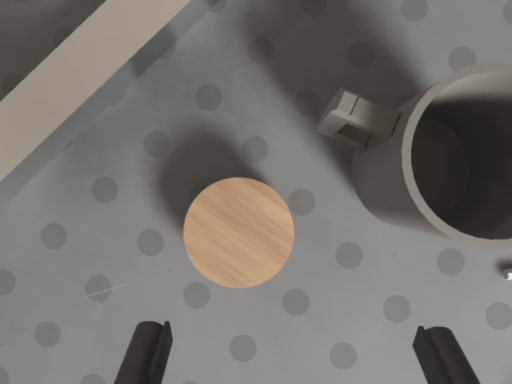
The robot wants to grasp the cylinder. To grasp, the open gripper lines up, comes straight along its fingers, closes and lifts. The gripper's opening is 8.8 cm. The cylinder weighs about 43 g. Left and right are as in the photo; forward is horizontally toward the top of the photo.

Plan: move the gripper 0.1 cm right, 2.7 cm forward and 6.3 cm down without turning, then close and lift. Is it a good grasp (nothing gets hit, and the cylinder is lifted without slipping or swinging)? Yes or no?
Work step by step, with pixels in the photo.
Open fingertips: (203, 236) and (365, 237)
Their height above the table: 2.1 cm
Way in: a finger hits the cylinder at (201, 253).
Answer: No
